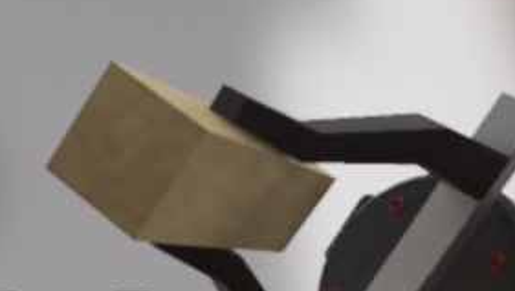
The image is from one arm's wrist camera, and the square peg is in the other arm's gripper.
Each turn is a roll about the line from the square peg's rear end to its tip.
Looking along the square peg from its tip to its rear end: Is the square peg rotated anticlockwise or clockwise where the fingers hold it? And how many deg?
4 degrees clockwise
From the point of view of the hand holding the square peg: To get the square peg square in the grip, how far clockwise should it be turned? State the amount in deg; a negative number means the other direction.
+4
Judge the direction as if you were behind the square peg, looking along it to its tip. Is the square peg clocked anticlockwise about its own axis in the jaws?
yes
